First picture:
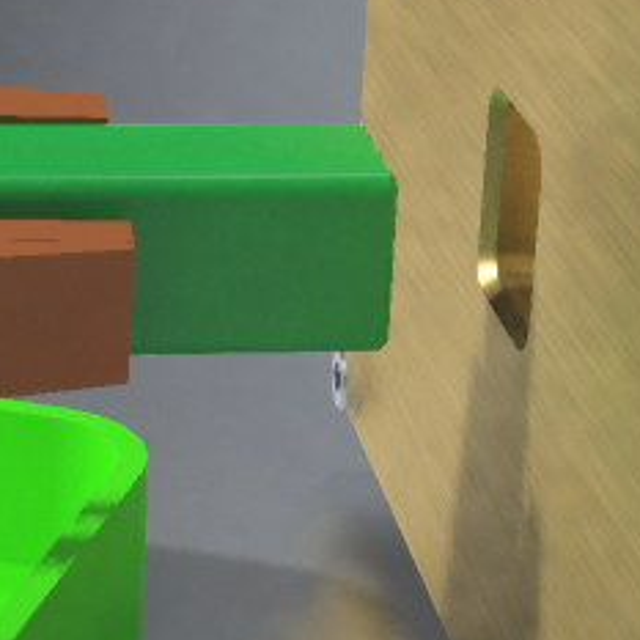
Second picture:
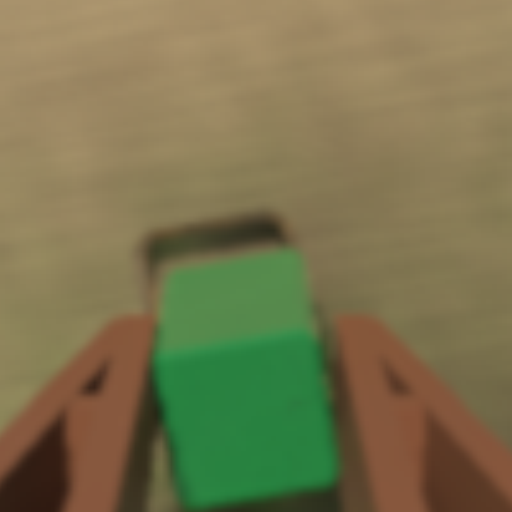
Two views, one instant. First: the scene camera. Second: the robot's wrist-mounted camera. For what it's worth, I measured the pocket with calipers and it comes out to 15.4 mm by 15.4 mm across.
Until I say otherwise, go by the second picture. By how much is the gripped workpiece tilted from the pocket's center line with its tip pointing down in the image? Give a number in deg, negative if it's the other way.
0
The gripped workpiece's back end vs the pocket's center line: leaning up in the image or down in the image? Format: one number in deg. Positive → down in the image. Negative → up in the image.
0
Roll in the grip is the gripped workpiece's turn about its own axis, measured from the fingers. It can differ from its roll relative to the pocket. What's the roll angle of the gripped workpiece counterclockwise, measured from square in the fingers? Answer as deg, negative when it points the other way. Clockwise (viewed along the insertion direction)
10
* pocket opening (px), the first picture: (508, 216)
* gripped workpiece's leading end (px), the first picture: (376, 235)
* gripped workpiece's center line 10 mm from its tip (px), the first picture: (248, 236)
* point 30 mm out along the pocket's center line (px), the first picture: (129, 220)
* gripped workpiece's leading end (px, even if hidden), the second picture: (245, 325)
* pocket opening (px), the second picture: (223, 299)
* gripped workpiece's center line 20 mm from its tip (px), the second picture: (245, 378)
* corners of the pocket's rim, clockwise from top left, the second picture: (139, 243), (281, 218), (306, 354), (167, 378)
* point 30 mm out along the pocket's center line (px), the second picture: (219, 374)
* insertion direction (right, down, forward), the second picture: [0.00, -0.28, 0.96]
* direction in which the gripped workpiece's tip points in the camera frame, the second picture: [0.00, -0.28, 0.96]
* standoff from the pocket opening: 11.0 mm
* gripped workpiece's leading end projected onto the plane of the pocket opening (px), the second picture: (245, 301)
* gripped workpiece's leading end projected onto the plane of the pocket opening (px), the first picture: (514, 234)
